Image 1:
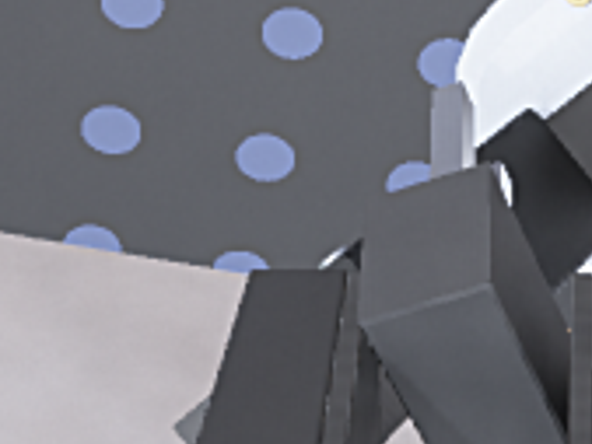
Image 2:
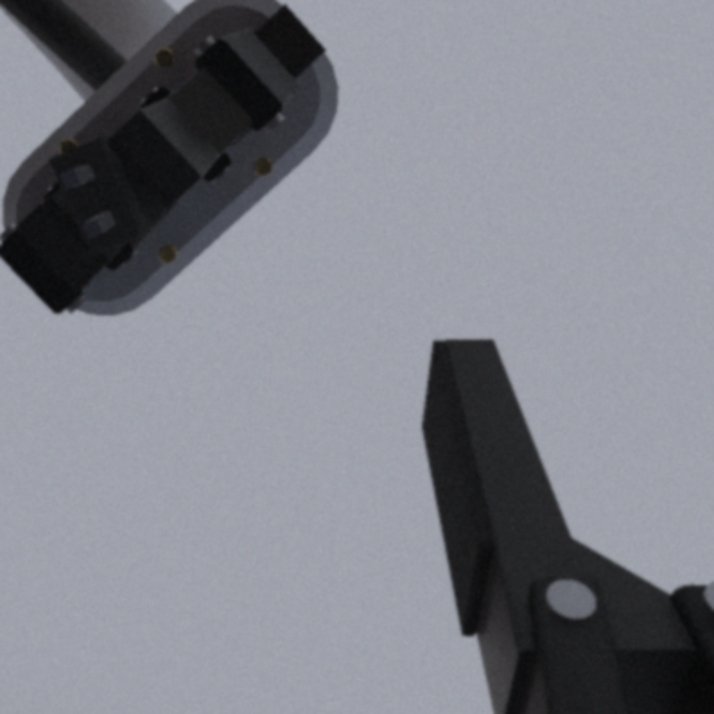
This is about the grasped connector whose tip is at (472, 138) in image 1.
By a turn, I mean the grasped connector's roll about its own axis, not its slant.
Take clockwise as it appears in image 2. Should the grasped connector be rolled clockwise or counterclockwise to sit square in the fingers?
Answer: counterclockwise
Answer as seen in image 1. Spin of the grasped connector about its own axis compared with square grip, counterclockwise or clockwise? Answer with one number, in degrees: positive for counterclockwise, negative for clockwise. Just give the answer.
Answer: 19
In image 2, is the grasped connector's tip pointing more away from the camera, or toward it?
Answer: toward
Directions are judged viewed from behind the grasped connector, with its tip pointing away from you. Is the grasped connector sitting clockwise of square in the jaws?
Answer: no
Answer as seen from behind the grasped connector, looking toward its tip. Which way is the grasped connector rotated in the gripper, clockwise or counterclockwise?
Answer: counterclockwise
